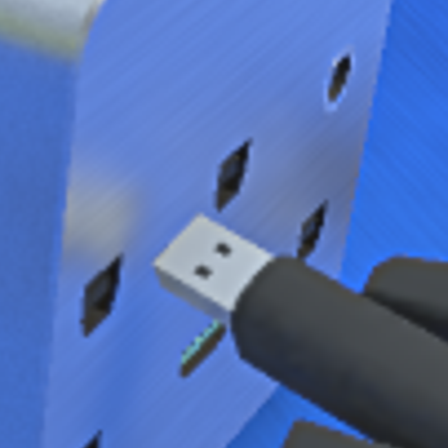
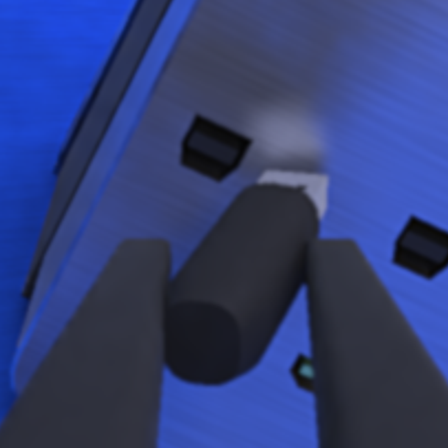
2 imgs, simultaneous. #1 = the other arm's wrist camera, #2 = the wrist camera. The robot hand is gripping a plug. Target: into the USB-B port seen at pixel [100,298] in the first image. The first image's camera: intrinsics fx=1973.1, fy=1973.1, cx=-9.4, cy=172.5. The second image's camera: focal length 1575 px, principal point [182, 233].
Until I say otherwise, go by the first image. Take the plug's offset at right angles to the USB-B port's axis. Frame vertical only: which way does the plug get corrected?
Toward the bottom
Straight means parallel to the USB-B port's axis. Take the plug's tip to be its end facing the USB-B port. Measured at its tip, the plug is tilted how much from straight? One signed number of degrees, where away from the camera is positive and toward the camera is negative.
+11°
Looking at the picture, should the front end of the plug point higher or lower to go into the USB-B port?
lower
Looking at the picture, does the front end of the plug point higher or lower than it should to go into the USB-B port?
higher
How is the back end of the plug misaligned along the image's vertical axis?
Tilted down
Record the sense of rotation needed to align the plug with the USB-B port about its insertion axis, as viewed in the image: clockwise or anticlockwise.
clockwise
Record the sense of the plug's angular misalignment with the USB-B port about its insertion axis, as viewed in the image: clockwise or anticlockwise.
anticlockwise
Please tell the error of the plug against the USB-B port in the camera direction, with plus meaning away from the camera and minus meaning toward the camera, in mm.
+9.8 mm
